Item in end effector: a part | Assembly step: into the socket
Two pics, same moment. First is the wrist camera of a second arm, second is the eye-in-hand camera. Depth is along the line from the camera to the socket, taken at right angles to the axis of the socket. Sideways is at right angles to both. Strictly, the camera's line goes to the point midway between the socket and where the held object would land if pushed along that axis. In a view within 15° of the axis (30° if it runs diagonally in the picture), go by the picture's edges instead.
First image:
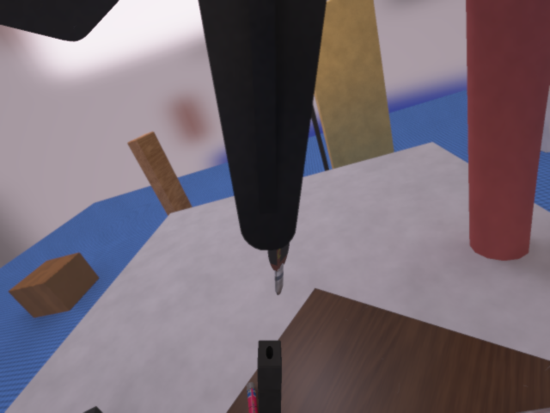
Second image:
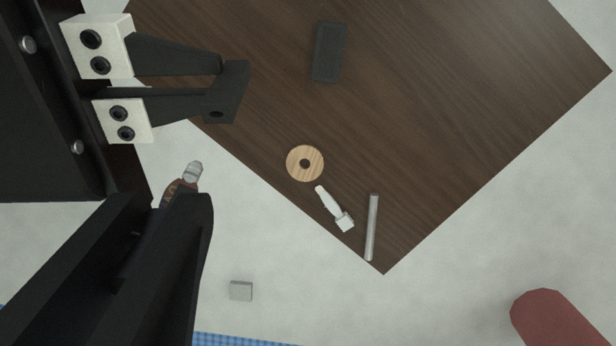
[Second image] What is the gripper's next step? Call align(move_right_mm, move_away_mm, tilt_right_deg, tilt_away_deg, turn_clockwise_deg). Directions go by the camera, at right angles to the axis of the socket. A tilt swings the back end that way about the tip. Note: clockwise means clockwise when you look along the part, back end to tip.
align(-1.1, -2.1, 1, 0, -29)
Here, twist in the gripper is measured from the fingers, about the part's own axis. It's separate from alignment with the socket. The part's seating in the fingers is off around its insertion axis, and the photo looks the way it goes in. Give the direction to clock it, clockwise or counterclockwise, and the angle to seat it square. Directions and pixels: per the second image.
counterclockwise, 29.2°
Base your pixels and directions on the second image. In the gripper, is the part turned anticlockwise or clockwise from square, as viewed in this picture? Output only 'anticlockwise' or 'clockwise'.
clockwise
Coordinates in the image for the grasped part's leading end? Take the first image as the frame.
(279, 293)
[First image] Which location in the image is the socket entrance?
(269, 352)
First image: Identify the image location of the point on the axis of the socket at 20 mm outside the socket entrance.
(269, 295)
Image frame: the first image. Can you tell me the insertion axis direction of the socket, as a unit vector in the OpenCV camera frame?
[0.00, 0.92, 0.39]
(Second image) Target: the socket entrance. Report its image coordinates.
(216, 114)
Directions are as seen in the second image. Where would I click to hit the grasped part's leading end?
(198, 162)
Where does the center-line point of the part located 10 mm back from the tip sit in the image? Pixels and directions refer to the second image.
(185, 187)
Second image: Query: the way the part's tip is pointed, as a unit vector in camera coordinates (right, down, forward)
[0.02, -0.59, 0.80]
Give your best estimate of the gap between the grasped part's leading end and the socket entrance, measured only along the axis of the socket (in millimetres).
20.8
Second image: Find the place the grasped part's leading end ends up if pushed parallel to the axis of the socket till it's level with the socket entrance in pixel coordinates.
(217, 121)
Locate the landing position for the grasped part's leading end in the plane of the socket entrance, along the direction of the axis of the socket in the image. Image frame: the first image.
(278, 352)
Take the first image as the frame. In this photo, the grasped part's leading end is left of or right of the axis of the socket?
Right
